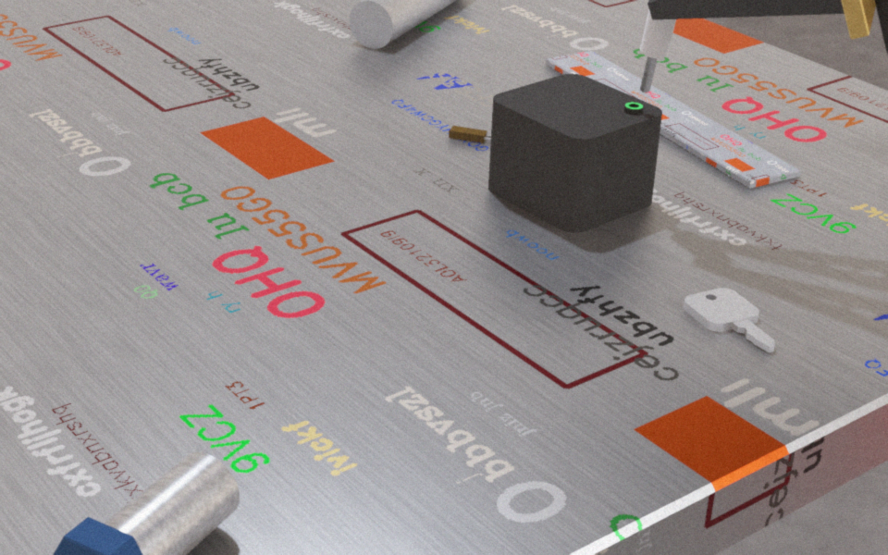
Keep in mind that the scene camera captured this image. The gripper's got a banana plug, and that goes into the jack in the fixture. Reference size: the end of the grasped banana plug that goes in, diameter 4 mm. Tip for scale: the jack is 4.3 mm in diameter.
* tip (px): (644, 90)
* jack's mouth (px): (634, 105)
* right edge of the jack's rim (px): (639, 106)
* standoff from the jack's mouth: 6.5 mm
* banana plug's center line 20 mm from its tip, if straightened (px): (649, 41)
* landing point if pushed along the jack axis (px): (642, 106)
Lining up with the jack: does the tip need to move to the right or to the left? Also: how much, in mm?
3.5 mm left
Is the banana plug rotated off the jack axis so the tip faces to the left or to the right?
left
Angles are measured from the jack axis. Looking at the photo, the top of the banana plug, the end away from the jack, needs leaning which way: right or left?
left
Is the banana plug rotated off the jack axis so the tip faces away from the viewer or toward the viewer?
away
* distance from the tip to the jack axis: 3.5 mm
